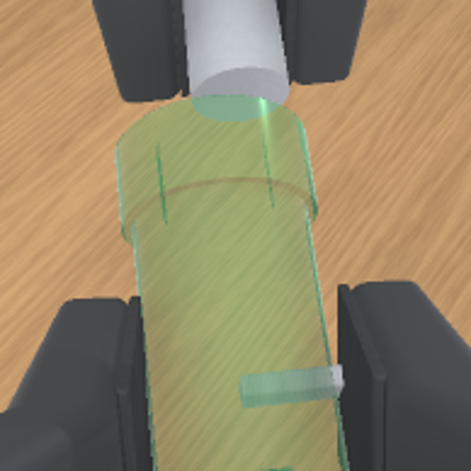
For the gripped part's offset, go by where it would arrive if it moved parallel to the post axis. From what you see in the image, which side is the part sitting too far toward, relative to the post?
The left
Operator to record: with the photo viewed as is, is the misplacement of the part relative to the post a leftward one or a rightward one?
Leftward
